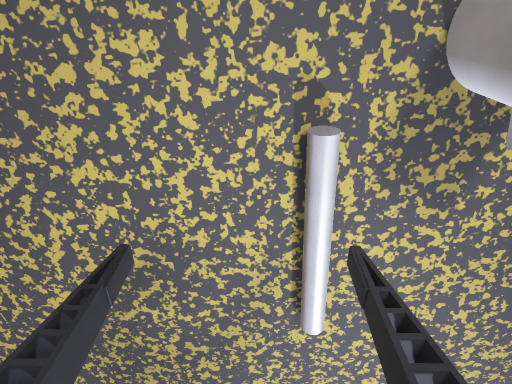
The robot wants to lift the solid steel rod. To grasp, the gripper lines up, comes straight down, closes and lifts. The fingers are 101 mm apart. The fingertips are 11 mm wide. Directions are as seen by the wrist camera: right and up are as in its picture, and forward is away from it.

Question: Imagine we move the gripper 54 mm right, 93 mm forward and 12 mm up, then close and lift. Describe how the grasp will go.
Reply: It's held firmly, and lifts cleanly.

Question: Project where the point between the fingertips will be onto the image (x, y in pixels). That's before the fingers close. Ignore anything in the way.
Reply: [318, 214]

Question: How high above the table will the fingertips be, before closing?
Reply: 9 mm
